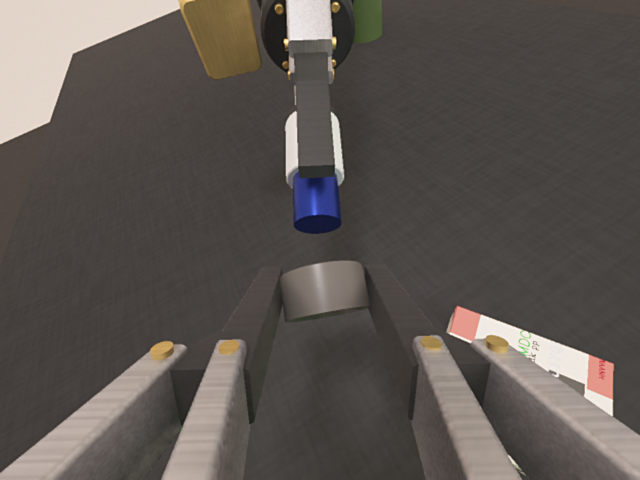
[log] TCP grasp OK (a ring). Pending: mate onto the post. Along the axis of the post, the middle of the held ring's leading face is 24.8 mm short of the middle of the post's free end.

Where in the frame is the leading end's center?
x=320, y=272
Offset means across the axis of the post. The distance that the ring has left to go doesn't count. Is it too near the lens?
Yes
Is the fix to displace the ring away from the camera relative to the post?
Yes
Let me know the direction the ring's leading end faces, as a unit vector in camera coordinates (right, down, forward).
[-0.17, -0.93, 0.33]
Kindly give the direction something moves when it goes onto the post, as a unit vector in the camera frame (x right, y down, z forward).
[-0.05, -0.94, 0.34]
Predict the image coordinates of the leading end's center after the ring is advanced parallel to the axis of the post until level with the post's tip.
x=317, y=219
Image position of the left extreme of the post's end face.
x=293, y=226
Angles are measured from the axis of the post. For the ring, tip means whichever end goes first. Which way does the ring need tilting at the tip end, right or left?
Right
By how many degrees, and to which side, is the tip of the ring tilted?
7° to the left
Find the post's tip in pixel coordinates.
x=317, y=225
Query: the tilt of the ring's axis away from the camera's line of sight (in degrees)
78°
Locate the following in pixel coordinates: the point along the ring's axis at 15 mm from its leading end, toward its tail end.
x=327, y=308
